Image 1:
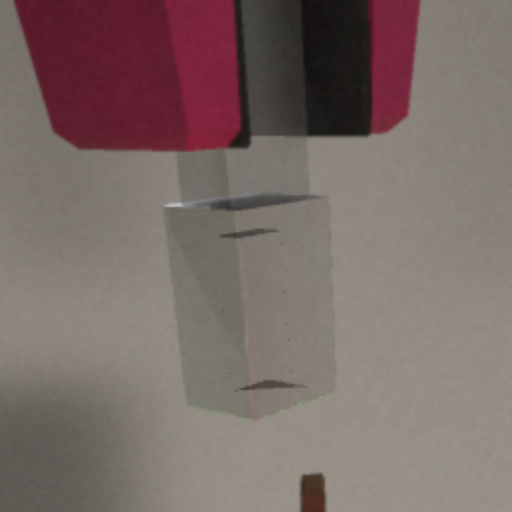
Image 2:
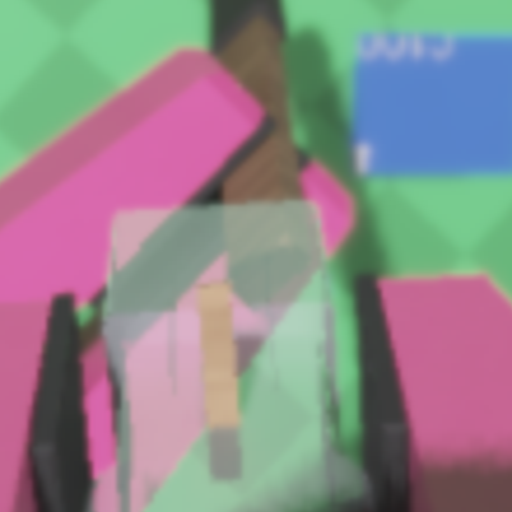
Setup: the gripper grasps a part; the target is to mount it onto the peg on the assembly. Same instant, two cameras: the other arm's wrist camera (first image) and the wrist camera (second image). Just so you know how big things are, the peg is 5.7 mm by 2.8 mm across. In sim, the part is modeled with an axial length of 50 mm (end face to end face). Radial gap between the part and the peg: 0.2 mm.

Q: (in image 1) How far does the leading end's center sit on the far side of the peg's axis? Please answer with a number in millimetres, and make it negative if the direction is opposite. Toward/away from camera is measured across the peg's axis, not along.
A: 0.0

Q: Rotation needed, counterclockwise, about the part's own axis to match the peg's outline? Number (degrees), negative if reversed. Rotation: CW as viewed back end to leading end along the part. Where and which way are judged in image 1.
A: 41

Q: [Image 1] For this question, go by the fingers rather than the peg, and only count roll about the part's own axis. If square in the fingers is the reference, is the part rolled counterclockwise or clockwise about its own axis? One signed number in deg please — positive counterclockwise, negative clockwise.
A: 0
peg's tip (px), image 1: x=312, y=480
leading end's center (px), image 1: x=262, y=398
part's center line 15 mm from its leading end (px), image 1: x=250, y=241
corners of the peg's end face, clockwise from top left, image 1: x=302, y=473, x=322, y=472, x=322, y=488, x=301, y=489
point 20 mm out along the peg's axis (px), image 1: x=302, y=286
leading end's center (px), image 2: x=220, y=279
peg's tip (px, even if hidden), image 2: x=269, y=277
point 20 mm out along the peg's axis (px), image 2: x=279, y=391
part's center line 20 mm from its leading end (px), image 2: x=224, y=401
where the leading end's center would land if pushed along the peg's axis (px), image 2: x=218, y=232
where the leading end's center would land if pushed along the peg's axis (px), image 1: x=268, y=483
